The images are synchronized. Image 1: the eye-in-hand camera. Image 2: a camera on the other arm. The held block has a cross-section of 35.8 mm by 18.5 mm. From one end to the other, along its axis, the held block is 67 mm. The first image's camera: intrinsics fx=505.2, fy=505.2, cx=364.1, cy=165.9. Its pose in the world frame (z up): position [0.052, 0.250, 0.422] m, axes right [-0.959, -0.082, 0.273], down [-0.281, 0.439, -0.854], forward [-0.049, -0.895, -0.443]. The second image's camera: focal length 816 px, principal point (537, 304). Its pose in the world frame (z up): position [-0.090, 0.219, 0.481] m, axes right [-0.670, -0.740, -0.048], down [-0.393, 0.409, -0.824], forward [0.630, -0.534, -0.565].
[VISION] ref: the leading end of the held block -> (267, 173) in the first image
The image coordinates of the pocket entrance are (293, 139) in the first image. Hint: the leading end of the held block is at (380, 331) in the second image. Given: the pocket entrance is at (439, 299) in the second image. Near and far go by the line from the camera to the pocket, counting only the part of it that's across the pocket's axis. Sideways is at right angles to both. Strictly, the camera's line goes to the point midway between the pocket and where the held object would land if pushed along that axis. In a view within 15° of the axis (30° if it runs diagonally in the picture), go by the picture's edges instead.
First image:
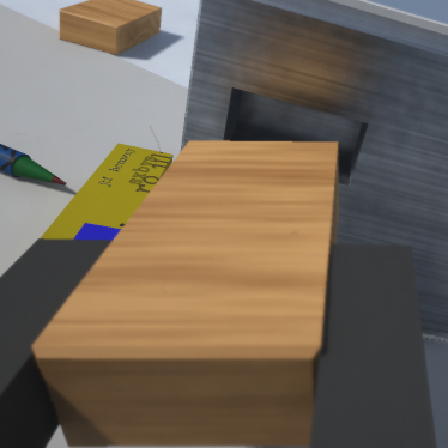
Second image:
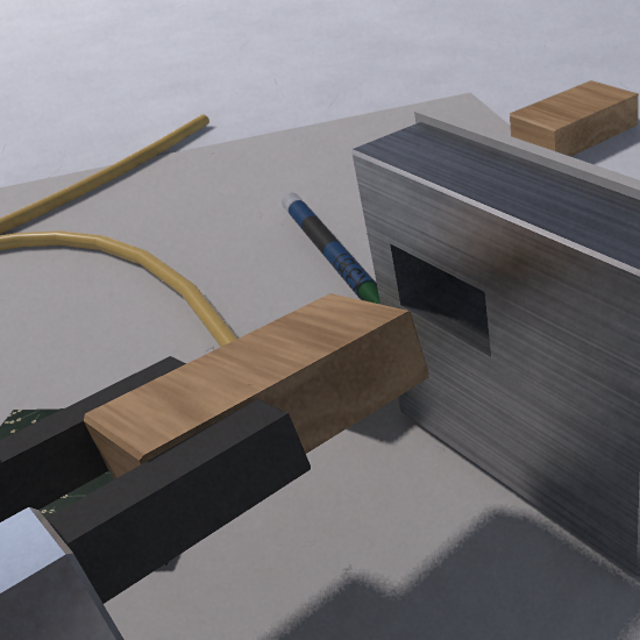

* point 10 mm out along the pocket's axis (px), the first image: (288, 154)
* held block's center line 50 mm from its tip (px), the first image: (217, 312)
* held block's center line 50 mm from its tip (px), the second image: (202, 429)
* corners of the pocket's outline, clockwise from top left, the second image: (389, 243), (484, 291), (491, 357), (400, 305)
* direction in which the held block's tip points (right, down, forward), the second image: [0.68, -0.42, 0.61]
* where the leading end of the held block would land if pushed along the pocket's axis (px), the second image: (431, 302)
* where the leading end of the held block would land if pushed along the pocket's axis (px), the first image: (278, 144)
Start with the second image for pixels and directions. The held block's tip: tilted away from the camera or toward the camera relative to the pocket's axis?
away
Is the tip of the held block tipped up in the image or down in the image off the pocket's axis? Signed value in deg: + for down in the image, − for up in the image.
+1
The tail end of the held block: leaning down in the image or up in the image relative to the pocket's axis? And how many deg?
up, 1°
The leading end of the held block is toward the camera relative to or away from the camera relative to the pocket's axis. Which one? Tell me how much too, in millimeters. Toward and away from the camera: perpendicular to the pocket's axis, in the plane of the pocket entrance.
away, 4.7 mm
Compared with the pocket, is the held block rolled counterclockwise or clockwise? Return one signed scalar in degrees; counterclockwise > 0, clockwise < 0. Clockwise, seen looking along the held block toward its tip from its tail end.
+15
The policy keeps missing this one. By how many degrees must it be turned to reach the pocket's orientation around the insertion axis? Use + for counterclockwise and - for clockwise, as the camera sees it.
-15°
